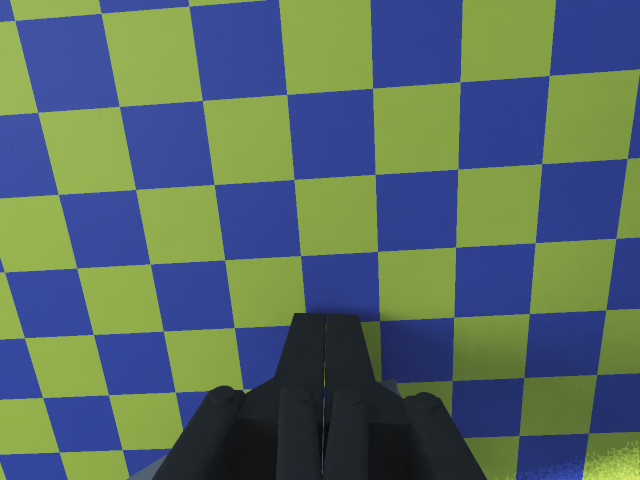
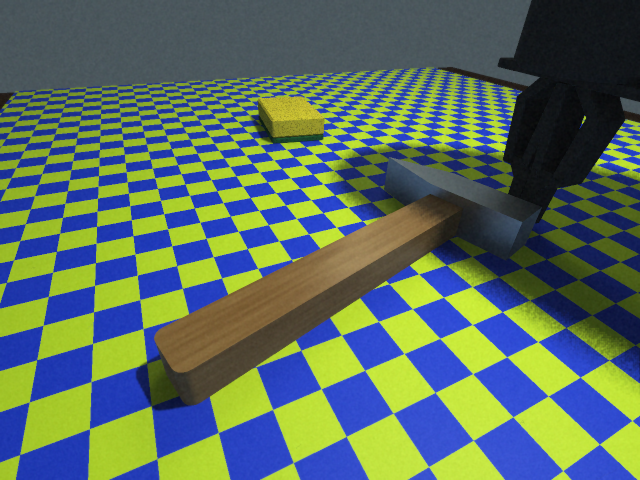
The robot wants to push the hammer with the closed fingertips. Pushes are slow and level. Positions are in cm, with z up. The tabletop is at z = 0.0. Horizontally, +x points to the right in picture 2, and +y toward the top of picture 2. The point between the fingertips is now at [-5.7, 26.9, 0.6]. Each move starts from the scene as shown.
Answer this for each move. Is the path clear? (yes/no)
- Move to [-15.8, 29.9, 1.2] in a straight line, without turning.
no
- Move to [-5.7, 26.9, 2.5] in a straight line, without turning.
yes
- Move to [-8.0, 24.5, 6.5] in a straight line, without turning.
no
